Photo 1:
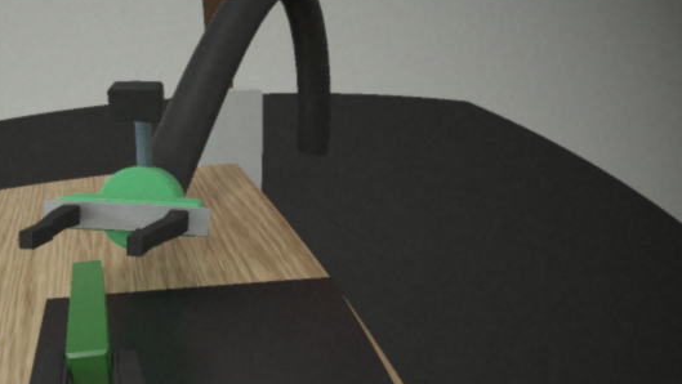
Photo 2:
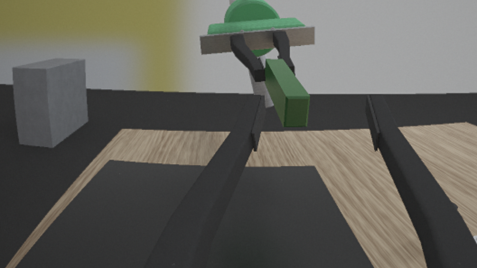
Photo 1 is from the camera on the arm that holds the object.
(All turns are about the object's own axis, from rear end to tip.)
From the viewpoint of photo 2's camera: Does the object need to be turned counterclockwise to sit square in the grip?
Yes
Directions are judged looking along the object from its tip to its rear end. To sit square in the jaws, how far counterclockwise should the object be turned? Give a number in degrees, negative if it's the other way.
7
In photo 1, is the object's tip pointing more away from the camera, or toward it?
Away
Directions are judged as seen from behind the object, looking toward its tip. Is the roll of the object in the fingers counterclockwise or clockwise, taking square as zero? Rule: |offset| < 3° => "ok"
Counterclockwise
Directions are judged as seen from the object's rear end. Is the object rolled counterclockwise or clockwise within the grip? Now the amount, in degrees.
Counterclockwise, 7°
